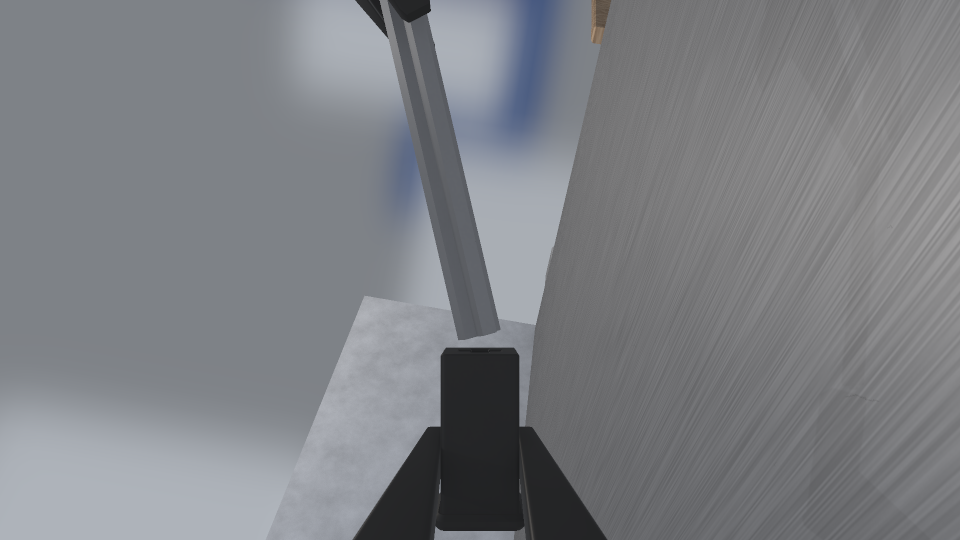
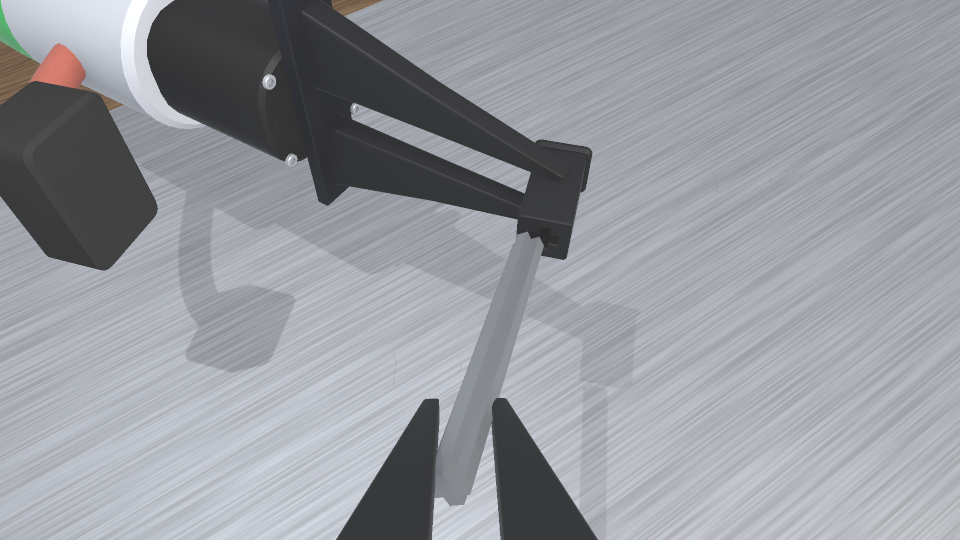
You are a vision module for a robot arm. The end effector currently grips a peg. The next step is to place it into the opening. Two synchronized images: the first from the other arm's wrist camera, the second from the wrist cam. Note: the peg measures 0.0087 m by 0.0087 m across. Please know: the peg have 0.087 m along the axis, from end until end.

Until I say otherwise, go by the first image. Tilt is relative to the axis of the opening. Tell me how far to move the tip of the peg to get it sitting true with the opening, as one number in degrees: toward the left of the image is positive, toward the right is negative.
13°
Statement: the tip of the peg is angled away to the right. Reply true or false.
true
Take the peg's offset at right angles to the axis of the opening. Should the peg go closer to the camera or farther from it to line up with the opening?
Farther
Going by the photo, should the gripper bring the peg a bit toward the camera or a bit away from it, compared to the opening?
A bit away from the camera, 3.7 mm.
